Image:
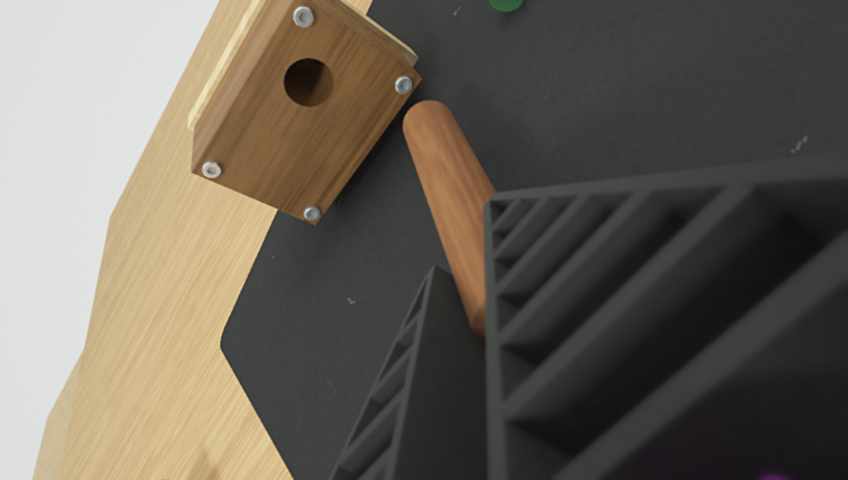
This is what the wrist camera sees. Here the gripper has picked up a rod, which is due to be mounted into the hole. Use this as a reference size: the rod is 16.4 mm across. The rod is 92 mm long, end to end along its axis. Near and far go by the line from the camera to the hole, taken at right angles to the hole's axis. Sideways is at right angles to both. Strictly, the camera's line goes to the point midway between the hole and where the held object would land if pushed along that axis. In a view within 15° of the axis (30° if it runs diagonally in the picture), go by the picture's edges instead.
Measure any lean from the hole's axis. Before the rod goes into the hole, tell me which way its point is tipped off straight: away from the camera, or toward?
Away
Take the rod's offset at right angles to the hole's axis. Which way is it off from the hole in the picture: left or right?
Right
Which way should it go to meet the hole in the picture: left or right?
Left
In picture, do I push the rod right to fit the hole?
No
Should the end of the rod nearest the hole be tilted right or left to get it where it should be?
left
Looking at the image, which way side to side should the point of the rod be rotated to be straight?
Left
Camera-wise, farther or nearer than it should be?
Farther
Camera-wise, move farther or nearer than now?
Nearer
